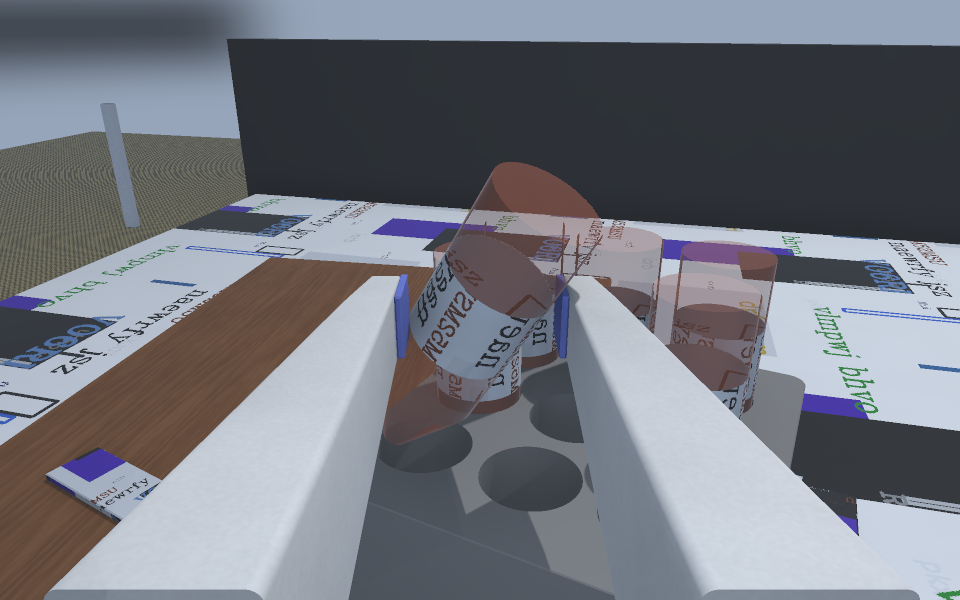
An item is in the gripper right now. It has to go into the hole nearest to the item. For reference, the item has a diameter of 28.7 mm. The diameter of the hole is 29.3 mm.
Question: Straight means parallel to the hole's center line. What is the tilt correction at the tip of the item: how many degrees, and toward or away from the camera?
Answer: 21° toward the camera
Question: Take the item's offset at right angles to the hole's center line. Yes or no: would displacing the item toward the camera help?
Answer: Yes
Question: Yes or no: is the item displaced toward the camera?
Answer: No
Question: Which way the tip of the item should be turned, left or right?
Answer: It should be turned to the right.
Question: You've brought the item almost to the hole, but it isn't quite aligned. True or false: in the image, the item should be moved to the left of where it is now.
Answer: False
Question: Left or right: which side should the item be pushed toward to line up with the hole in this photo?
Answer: right
